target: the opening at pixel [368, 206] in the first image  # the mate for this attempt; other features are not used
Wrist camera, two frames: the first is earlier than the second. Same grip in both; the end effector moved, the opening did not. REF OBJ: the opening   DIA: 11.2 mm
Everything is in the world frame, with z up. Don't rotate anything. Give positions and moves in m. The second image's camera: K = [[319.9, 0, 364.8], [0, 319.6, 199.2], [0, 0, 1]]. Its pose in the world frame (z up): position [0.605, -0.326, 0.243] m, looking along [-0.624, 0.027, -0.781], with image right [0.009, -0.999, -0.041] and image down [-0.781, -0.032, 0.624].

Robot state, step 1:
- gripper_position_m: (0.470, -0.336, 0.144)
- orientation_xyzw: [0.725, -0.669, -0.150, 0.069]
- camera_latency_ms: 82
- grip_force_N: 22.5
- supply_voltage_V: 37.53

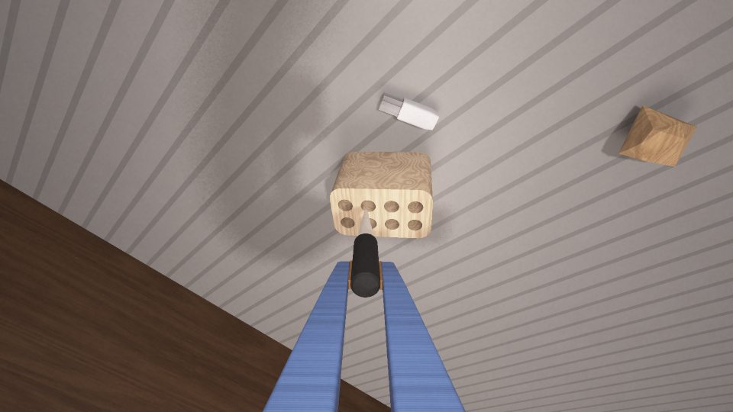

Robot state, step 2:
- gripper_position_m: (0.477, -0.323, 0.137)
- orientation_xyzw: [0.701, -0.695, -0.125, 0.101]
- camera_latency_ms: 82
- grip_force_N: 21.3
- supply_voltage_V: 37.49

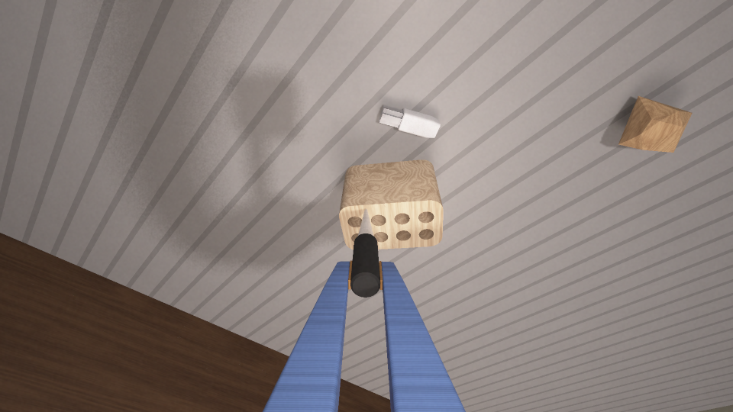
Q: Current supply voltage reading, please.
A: 37.49 V
